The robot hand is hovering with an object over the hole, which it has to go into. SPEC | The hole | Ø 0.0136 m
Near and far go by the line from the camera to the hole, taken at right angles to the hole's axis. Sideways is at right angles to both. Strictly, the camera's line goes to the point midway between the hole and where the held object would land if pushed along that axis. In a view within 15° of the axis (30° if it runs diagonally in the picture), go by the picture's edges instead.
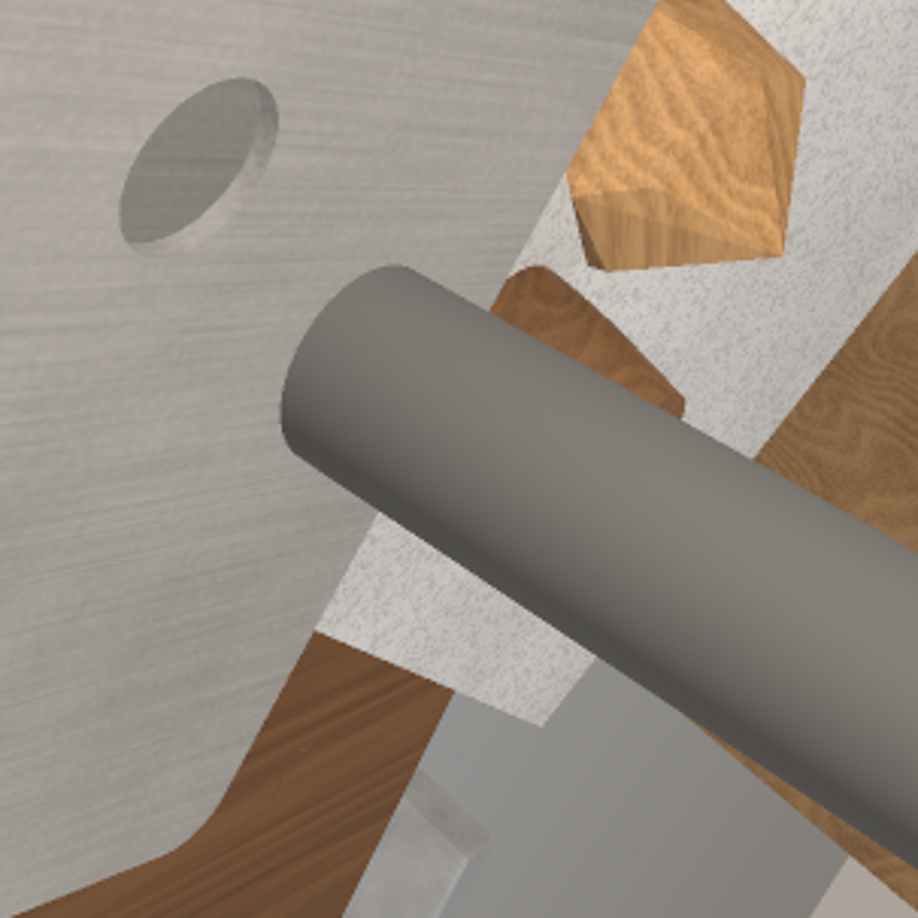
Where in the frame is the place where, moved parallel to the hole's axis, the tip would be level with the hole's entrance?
[170, 210]

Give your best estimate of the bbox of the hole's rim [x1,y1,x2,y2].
[119, 78, 278, 257]

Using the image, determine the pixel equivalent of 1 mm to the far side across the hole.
8.5

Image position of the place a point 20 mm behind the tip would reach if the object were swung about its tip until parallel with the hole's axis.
[611, 571]

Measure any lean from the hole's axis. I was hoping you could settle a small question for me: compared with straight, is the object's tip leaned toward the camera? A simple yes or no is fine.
No

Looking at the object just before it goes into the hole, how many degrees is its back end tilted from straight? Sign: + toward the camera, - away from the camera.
+7°

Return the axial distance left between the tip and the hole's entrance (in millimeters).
17.5 mm

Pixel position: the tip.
[359, 365]

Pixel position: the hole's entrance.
[200, 169]

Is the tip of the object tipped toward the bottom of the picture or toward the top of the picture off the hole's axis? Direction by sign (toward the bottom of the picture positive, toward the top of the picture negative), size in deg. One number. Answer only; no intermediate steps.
7

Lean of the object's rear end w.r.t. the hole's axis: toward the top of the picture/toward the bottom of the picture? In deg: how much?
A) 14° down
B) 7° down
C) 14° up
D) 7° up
D

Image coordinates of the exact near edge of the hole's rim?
[154, 130]

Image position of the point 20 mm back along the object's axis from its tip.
[623, 526]

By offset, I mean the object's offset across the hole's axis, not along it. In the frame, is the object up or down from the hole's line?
It's down from the line in the frame.

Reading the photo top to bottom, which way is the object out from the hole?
Toward the bottom
